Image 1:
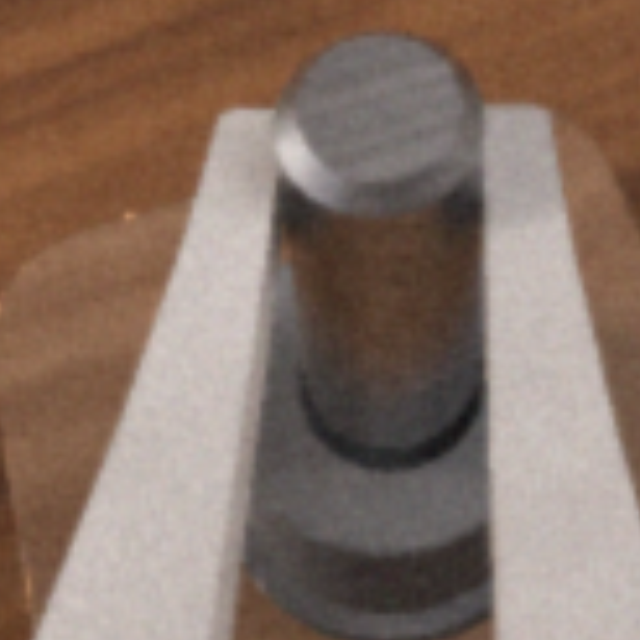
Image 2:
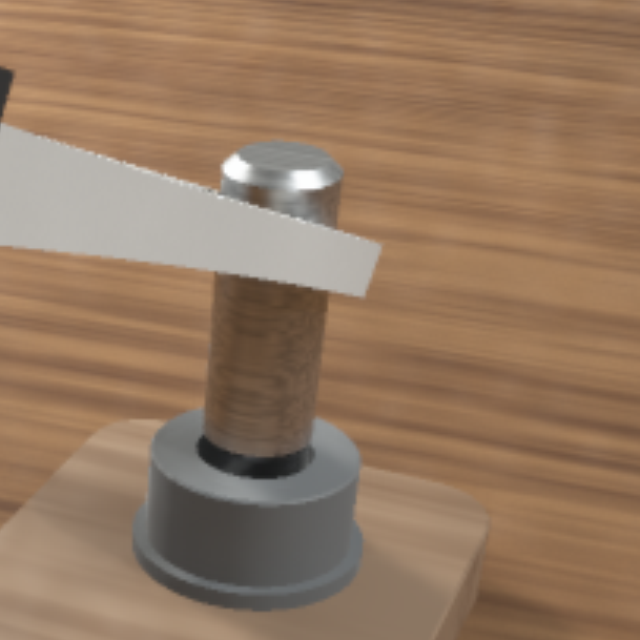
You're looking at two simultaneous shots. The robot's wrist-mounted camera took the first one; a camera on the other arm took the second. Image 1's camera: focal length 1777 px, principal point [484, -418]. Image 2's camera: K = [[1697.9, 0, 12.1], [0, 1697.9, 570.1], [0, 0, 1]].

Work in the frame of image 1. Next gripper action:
It's lined up and straight, so push it straight in.
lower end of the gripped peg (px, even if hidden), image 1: [392, 365]
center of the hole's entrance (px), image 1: [392, 374]
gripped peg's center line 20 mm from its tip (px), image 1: [386, 259]
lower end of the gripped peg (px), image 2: [256, 440]
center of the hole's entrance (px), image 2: [255, 450]
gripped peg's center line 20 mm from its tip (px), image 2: [268, 317]
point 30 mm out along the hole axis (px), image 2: [273, 261]
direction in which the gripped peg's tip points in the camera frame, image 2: [-0.01, 0.84, 0.54]
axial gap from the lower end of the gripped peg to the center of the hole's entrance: 2 mm
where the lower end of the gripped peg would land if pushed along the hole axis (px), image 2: [255, 449]
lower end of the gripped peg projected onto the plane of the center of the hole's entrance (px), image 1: [392, 373]
